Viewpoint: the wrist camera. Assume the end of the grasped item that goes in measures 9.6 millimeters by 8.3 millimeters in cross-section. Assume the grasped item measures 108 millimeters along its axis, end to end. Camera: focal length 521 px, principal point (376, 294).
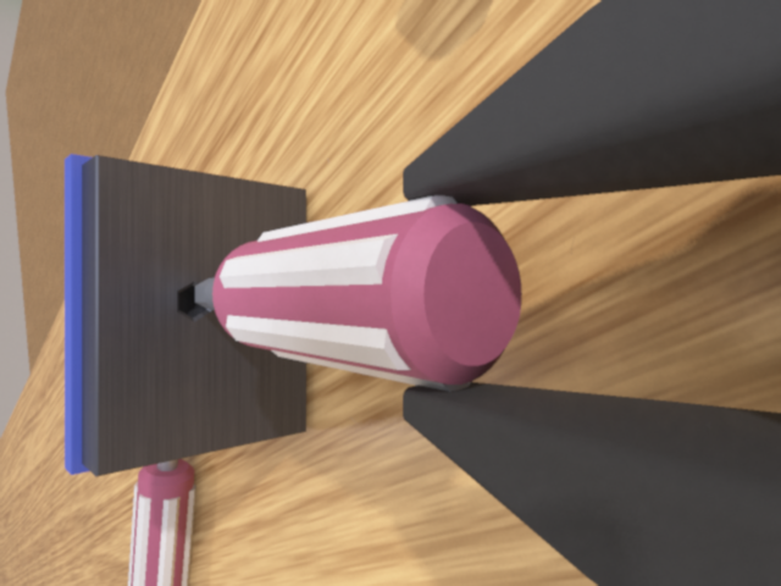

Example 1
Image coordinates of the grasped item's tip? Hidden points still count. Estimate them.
(208, 294)

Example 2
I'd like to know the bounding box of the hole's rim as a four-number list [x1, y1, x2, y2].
[180, 285, 208, 317]

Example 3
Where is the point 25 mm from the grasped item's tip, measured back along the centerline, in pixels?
(240, 294)

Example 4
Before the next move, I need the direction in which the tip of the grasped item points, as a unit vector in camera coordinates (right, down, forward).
[-0.60, 0.00, 0.80]

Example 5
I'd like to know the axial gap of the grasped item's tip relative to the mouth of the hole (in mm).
4.0 mm

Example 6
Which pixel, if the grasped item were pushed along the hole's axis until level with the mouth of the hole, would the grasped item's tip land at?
(202, 294)

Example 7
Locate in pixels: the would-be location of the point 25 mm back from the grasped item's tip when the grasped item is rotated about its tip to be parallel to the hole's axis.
(248, 294)

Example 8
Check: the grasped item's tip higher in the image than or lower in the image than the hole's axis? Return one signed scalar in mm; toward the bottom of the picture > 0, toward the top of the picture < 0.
-2.4

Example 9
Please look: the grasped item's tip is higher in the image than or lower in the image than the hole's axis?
higher

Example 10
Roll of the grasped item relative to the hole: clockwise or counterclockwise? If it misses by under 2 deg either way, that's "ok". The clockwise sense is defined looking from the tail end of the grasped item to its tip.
ok

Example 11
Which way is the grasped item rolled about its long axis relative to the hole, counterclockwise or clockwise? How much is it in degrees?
0 deg

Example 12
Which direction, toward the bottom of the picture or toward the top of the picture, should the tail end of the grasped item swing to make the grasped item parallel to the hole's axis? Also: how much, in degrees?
0 deg

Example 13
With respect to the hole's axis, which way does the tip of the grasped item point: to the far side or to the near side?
far side

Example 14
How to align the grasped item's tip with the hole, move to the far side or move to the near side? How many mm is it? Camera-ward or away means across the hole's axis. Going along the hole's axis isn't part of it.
near side, 2.7 mm

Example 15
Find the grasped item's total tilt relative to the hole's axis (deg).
5 deg
